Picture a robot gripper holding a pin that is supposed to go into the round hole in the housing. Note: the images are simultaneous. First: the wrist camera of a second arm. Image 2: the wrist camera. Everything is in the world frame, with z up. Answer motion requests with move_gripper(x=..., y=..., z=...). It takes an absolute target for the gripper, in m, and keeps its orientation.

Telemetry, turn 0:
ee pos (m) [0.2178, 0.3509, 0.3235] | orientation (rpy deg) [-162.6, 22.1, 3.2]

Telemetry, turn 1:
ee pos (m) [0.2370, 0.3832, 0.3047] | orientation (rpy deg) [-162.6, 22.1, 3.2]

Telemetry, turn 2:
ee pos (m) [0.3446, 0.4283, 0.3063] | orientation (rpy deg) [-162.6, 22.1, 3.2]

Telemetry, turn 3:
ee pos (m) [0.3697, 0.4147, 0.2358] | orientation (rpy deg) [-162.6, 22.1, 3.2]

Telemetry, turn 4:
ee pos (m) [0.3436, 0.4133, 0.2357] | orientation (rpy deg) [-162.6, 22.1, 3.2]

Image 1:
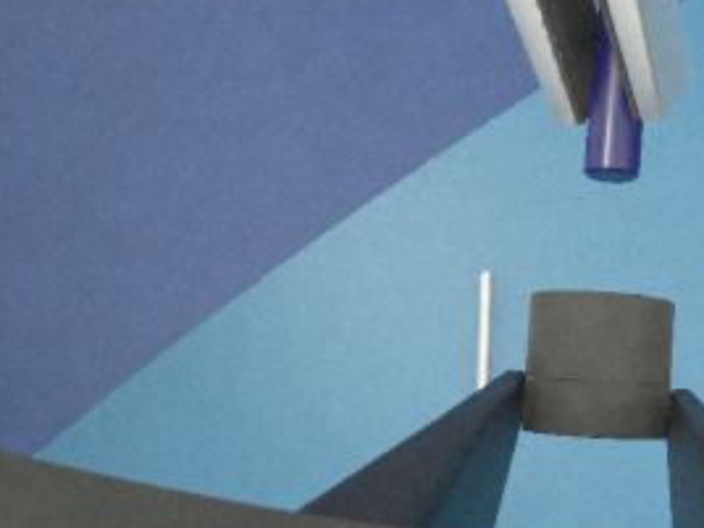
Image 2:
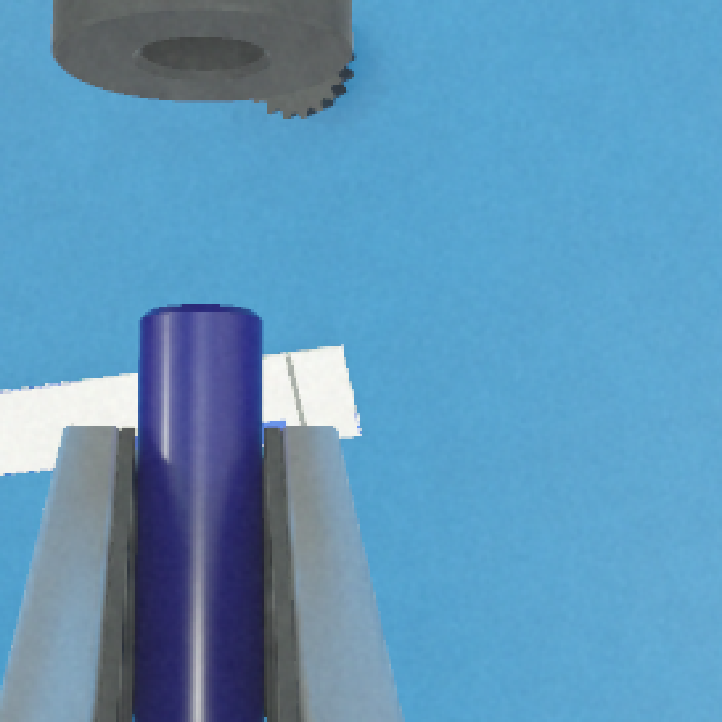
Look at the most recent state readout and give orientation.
[-162.6, 22.1, 3.2]
